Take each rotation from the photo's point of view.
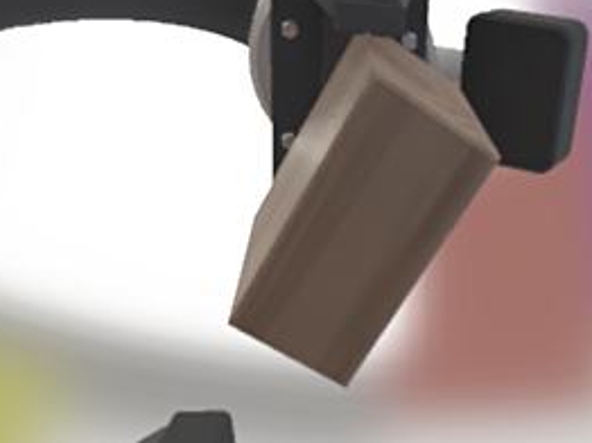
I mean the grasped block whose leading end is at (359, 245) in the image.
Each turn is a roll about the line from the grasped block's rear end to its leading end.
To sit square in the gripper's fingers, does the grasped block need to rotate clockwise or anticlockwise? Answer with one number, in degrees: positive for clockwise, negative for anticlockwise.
-28
